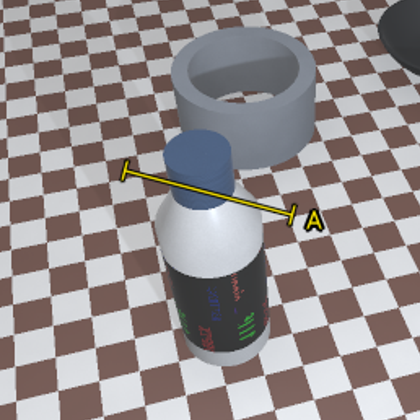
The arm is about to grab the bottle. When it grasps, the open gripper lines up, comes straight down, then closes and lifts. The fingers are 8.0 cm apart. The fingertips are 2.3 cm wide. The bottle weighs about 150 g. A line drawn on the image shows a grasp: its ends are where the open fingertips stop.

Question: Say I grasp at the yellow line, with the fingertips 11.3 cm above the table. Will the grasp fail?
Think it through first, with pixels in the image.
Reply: Open fingertips: [124, 170] and [292, 214]
Way in: clear.
The fingers overlap it by 2.2 cm from their tips.
Width at the pads: 2.7 cm
Once gripped, the pads press on it head-on.
Weight: about 150 g
Center of mass: [216, 267], 0.1 cm horizontally from the middle of where it's gripped
The pads can hold that.
Answer: No.
